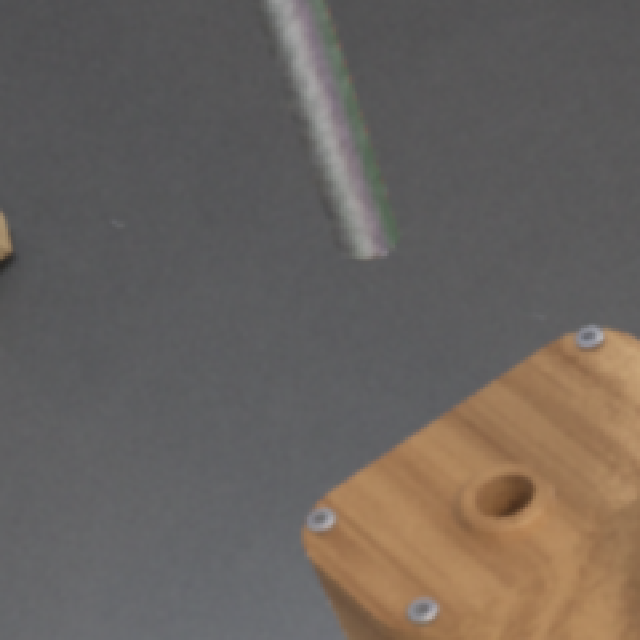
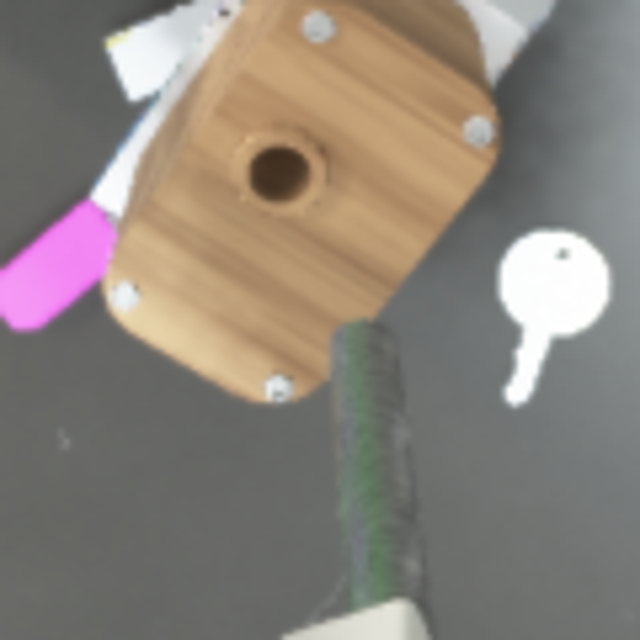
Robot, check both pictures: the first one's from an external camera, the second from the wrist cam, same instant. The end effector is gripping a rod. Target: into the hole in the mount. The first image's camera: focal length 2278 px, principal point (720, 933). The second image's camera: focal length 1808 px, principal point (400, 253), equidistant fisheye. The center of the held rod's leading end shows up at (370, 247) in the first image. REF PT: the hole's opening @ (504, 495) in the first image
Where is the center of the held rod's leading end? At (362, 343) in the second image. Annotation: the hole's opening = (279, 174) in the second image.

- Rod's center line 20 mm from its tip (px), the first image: (327, 117)
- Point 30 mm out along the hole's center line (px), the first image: (451, 345)
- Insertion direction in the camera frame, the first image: [0.19, 0.57, 0.80]
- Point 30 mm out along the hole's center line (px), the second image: (272, 257)
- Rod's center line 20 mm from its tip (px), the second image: (371, 436)
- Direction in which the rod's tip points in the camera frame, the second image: [-0.08, -0.55, 0.83]
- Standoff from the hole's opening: 40.9 mm
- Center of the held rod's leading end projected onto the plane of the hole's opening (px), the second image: (360, 220)
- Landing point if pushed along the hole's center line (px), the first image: (449, 456)

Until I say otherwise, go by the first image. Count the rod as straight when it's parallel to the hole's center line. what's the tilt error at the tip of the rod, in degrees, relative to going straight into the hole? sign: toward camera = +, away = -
+9°

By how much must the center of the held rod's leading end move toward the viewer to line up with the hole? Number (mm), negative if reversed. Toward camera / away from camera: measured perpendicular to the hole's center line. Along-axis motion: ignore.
13.2

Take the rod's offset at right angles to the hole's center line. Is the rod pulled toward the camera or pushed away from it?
pushed

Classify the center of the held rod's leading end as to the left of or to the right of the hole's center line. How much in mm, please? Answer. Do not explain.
Left, 6.0 mm

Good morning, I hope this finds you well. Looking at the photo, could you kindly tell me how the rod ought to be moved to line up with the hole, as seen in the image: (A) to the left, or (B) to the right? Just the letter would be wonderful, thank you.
B

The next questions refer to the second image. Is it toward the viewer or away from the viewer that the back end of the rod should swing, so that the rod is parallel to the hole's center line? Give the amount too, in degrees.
Toward, 8 degrees

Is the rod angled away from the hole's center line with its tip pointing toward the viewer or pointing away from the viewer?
Toward
